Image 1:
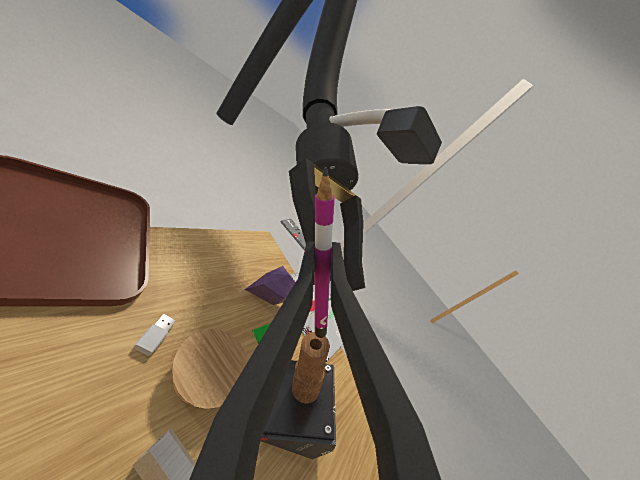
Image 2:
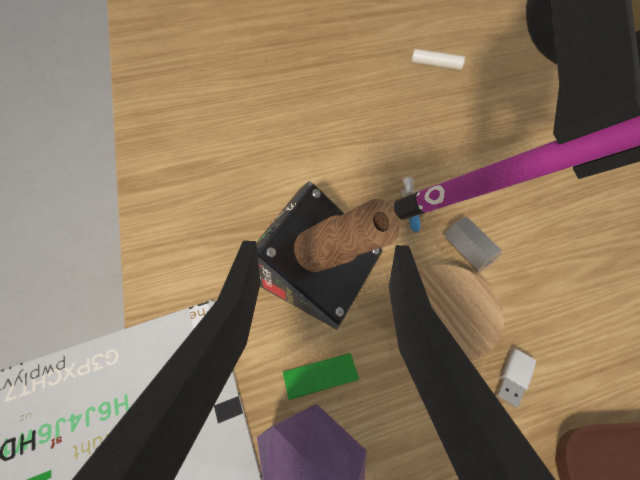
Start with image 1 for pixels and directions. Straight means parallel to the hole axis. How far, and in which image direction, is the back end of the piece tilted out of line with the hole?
6° to the left
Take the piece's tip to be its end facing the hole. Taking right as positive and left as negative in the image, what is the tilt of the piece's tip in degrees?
6°
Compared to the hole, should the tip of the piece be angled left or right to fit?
Left.
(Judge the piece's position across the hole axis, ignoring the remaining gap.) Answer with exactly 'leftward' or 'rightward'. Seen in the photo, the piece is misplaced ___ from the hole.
rightward
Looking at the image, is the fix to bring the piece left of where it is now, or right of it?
The fix is to bring it left.
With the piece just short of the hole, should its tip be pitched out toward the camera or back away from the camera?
Out toward the camera
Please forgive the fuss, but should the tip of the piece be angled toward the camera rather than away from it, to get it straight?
Yes
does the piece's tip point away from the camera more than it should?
yes
